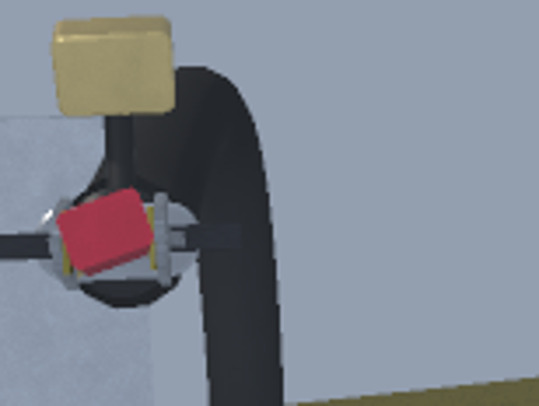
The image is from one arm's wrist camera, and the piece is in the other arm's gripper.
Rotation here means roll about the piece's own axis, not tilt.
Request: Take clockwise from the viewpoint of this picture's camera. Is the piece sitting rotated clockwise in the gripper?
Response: No

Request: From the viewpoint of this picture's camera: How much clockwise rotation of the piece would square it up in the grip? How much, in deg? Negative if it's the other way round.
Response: 16.8

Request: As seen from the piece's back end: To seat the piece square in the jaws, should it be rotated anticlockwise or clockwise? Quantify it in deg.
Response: 16.8° anticlockwise
